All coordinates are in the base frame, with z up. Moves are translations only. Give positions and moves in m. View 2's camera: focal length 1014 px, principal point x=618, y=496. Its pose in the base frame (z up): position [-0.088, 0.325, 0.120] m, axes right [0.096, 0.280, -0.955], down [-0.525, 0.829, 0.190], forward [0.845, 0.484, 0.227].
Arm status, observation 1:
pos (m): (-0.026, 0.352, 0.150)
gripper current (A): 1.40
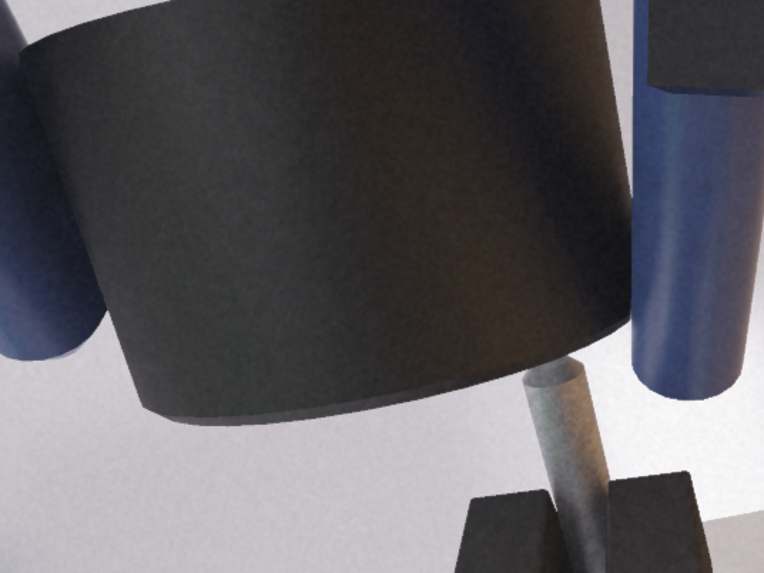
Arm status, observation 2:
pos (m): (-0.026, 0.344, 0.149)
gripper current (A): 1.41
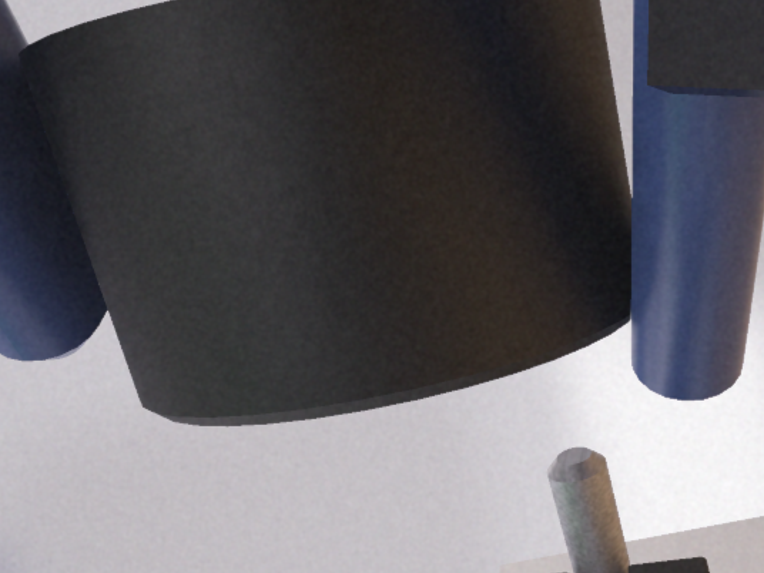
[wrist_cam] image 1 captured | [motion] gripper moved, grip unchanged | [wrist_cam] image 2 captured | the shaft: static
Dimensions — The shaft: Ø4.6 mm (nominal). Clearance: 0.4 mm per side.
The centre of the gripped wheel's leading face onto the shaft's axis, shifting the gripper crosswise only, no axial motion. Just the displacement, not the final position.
(0.004, 0.001, -0.008)
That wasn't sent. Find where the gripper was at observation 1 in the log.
(-0.026, 0.352, 0.150)
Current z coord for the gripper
0.149
